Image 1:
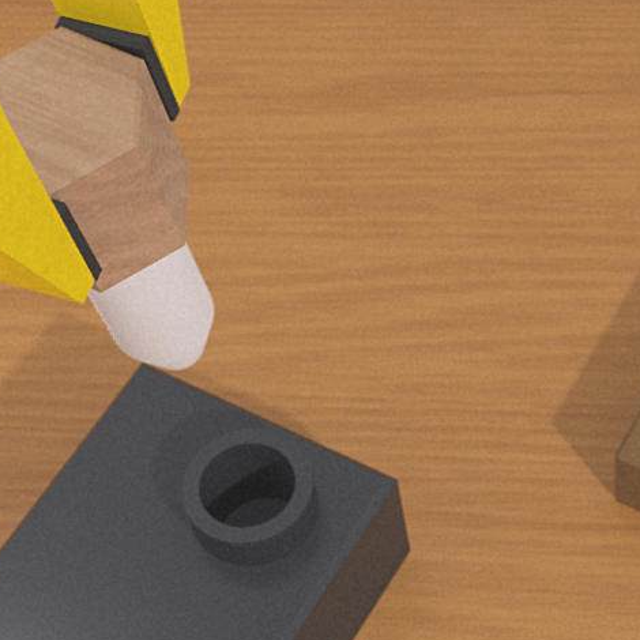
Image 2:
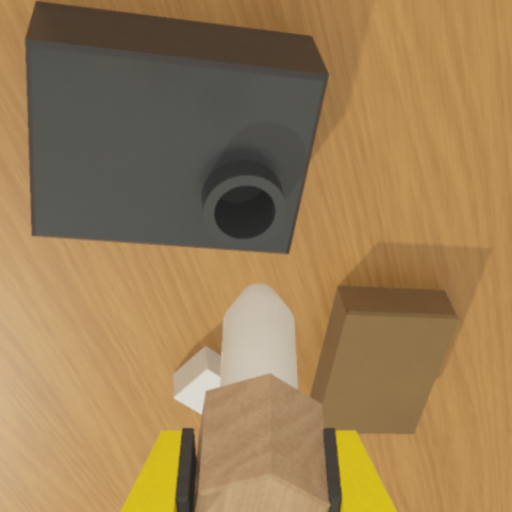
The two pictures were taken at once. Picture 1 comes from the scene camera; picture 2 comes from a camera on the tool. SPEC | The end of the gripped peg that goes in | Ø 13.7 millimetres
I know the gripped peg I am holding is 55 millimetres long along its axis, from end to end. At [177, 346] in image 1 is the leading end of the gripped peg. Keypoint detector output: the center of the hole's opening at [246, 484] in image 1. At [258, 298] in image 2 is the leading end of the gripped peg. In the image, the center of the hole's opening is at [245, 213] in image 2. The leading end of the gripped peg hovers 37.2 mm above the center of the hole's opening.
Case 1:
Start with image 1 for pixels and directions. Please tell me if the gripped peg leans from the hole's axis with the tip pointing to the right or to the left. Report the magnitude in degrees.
right, 4°

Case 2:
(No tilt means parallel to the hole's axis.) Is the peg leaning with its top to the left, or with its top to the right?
Top to the left

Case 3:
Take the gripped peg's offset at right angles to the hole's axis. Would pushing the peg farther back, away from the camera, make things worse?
Yes

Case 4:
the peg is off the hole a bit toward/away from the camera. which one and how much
away, 1 mm

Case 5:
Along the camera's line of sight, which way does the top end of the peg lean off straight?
Toward the camera

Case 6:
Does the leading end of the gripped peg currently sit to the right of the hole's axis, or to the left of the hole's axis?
left
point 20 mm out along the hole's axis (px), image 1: [224, 414]
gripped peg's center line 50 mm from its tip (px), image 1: [66, 132]
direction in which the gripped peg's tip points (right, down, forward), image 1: [0.10, 0.42, 0.90]
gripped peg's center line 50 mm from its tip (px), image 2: [258, 497]
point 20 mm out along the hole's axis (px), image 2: [254, 261]
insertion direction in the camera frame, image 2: [-0.11, -0.67, 0.74]
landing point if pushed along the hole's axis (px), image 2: [240, 201]
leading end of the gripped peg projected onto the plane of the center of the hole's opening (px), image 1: [225, 484]

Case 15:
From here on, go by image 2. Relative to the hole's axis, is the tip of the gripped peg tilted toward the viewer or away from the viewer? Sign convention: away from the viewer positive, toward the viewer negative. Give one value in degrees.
1
